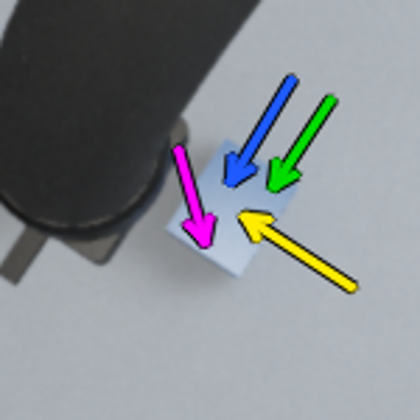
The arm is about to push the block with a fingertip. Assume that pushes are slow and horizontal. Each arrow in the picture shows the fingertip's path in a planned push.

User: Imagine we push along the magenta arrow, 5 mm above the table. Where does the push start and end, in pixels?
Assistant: From (178, 149) to (205, 242)

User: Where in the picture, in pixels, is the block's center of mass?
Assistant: (232, 209)

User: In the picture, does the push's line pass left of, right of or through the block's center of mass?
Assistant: Left of it

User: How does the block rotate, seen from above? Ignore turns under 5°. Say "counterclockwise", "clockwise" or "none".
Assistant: counterclockwise
